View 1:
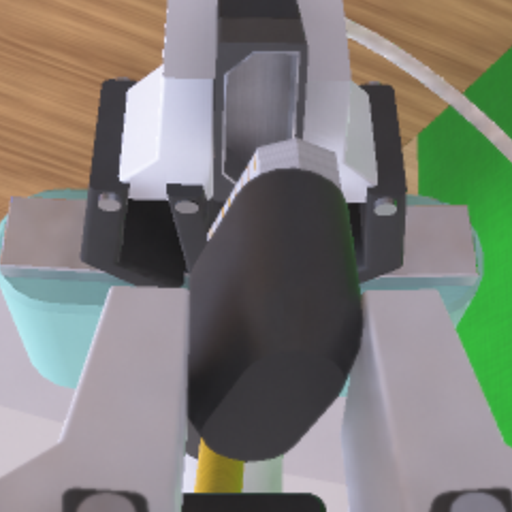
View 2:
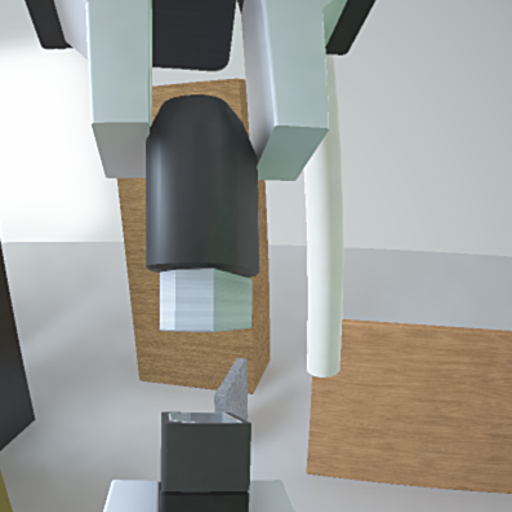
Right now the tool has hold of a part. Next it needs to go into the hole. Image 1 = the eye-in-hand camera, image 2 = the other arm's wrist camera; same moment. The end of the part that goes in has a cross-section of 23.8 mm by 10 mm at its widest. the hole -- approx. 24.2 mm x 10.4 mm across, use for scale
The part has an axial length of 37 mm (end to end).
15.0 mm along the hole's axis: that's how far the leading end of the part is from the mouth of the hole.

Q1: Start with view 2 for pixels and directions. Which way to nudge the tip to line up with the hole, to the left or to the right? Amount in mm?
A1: 0.8 mm left
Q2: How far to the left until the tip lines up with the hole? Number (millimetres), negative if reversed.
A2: 0.8
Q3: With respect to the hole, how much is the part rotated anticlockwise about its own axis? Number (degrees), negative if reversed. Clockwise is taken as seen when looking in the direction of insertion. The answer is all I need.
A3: -23
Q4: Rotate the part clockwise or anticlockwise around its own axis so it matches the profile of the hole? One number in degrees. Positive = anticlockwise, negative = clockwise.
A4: 23
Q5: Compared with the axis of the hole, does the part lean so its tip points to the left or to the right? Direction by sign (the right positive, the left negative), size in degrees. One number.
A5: 0
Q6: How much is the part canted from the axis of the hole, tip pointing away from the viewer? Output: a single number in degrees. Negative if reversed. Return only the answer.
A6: 7
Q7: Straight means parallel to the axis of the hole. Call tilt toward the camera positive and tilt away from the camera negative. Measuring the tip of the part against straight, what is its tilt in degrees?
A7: -7°
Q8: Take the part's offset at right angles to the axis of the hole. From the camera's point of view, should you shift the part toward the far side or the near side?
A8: The far side
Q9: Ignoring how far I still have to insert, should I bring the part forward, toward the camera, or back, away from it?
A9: I should bring it back.
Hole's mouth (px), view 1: [259, 126]
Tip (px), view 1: [264, 202]
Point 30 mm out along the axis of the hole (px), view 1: [266, 235]
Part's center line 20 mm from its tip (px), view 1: [268, 302]
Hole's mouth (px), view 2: [200, 417]
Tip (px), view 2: [206, 329]
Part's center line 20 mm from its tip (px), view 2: [206, 211]
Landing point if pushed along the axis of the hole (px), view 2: [205, 419]
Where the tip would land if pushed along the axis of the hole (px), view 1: [261, 151]
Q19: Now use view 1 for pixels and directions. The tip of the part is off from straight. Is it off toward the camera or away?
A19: toward
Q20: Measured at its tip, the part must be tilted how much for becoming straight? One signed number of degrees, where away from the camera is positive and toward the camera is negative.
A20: +7°
